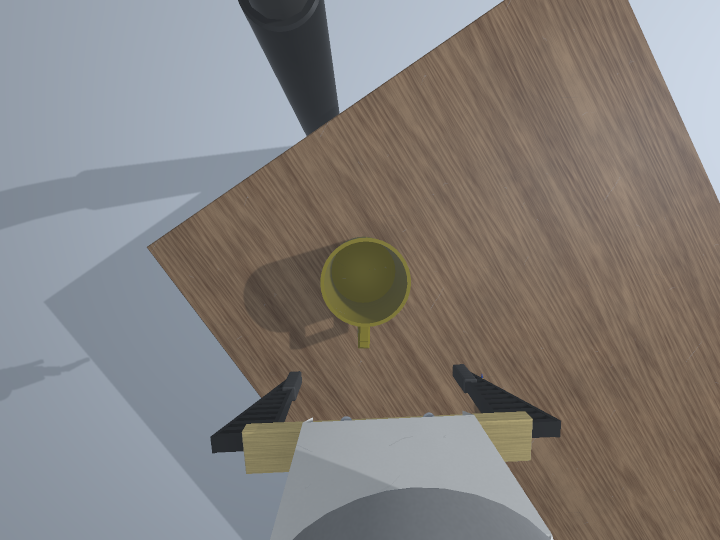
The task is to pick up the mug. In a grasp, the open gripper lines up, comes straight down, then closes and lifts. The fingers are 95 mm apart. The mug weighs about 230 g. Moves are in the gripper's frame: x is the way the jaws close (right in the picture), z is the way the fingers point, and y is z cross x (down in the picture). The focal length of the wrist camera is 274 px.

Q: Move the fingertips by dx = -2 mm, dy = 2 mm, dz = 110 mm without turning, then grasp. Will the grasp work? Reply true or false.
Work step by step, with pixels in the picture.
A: Open fingertips: [321, 323] and [413, 319]
Their height above the table: 65 mm
Way in: clear.
The fingers overlap it by 18 mm from their tips.
Width at the pads: 17 mm
Once gripped, the pads press on it head-on.
Weight: about 230 g
Center of mass: [364, 280], 36 mm horizontally from the middle of where it's gripped
The pads can hold that.
Answer: true

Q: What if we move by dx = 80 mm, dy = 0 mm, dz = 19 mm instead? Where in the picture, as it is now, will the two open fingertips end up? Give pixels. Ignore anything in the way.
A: [421, 358] and [556, 352]

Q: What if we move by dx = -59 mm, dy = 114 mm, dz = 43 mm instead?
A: [249, 481] and [363, 476]

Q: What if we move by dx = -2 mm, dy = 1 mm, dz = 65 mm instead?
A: [314, 339] and [424, 335]

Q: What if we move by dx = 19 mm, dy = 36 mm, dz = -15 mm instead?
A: [333, 446] and [493, 438]
